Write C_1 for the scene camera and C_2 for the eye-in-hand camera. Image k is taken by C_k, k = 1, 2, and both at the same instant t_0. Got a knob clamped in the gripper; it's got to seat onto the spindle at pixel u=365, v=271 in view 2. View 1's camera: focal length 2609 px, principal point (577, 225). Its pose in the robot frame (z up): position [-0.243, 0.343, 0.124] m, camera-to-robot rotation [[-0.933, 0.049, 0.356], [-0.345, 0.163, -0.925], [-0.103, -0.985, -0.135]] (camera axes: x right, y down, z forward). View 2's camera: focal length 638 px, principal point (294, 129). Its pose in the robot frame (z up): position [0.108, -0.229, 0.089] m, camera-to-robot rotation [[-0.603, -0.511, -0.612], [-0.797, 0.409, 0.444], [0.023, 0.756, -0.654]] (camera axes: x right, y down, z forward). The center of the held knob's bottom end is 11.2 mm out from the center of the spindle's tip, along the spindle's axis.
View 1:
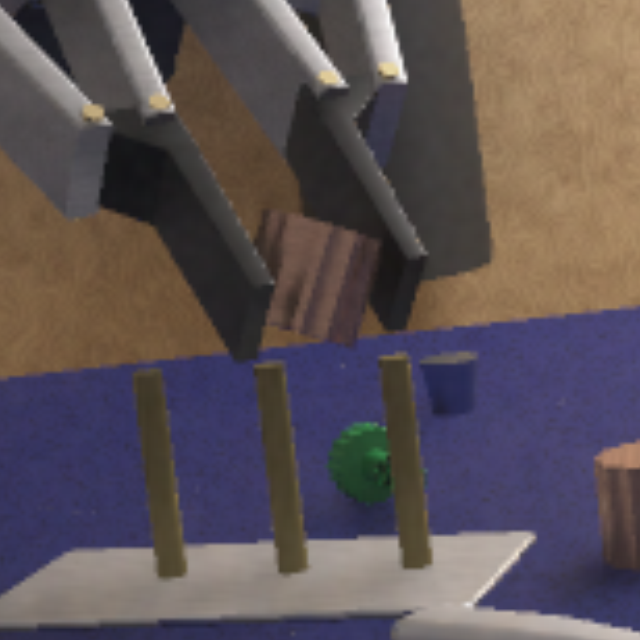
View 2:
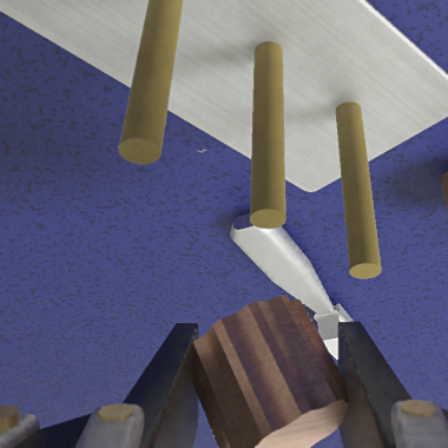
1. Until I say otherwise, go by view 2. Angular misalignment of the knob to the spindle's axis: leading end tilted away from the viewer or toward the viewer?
Toward

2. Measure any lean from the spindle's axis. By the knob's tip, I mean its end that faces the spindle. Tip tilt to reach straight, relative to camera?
2° away from the camera.

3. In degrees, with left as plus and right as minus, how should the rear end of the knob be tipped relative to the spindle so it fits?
+26°

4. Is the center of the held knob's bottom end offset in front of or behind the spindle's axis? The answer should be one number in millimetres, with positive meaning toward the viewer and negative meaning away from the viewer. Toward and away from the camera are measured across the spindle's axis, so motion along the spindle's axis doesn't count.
-4.5
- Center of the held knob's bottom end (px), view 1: (293, 330)
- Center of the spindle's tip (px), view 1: (393, 357)
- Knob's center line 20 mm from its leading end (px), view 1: (321, 239)
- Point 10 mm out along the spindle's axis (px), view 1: (388, 312)
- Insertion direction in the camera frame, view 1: [0.10, 0.99, 0.14]
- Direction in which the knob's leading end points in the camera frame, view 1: [-0.28, 0.96, -0.09]
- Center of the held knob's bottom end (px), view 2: (245, 334)
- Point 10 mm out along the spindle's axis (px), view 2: (370, 315)
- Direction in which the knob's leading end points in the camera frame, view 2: [-0.46, -0.68, 0.57]
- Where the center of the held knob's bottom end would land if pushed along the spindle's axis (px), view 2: (246, 285)
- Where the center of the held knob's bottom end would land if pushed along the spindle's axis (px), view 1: (299, 382)

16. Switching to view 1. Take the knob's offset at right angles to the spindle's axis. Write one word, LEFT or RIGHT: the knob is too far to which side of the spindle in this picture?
LEFT

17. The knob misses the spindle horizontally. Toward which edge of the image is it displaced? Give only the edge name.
left
